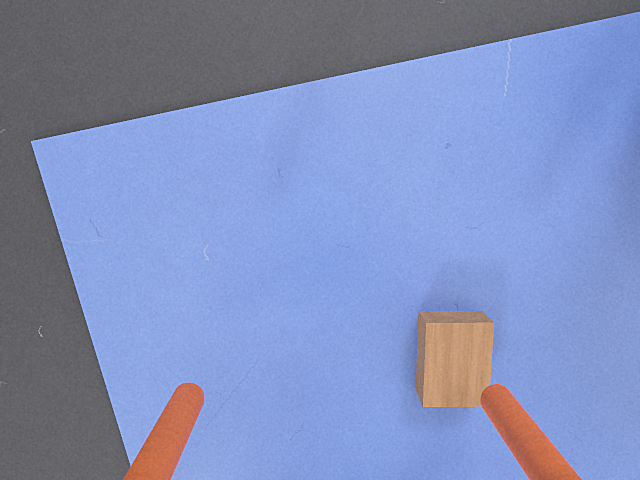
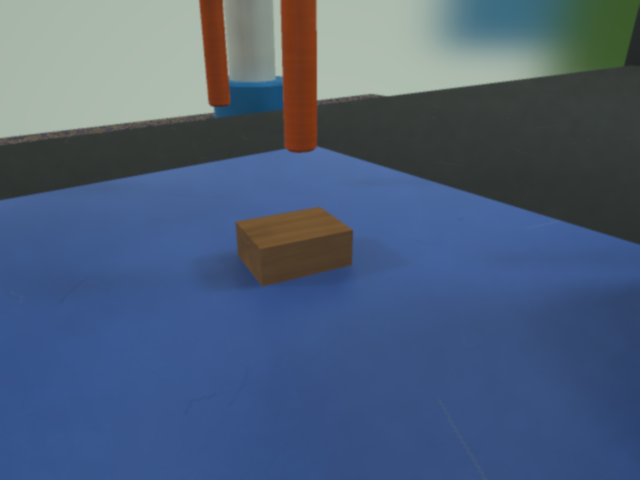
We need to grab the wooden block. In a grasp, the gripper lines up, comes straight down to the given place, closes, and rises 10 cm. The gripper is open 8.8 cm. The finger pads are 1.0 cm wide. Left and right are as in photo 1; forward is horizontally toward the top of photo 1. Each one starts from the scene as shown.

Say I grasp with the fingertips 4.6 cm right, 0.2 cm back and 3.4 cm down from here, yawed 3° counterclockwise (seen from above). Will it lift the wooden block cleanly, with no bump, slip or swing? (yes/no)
yes

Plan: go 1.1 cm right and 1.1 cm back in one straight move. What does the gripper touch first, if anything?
Nothing

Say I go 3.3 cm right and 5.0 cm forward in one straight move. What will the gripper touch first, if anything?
Nothing

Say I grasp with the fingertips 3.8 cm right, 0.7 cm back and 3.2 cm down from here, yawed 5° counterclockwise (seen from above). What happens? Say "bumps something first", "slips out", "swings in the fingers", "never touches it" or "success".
success

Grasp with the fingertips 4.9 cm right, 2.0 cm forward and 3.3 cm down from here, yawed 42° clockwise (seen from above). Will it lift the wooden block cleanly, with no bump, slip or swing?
No.

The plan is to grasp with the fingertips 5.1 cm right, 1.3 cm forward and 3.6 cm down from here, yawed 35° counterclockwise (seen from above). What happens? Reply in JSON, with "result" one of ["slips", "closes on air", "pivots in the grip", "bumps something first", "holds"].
{"result": "slips"}

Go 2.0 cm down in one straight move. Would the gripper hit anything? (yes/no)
no

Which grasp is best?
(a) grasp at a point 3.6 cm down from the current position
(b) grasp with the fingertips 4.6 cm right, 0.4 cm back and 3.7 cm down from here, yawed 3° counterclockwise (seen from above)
(b)

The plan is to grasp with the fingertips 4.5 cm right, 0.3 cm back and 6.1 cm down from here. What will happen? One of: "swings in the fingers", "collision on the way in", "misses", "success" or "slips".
collision on the way in

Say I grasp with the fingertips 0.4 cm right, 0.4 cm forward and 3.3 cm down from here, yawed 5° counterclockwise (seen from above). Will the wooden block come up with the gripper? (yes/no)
no

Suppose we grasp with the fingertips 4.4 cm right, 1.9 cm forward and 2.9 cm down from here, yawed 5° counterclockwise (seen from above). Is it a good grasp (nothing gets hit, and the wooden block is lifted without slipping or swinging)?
No.

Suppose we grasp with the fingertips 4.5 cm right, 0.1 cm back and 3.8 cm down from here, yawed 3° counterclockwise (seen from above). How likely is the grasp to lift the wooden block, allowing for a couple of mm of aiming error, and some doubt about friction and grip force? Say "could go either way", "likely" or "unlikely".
likely

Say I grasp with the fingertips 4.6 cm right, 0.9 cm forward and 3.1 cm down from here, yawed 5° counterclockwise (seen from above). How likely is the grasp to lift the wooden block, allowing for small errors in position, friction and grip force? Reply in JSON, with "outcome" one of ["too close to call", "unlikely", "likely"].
{"outcome": "likely"}
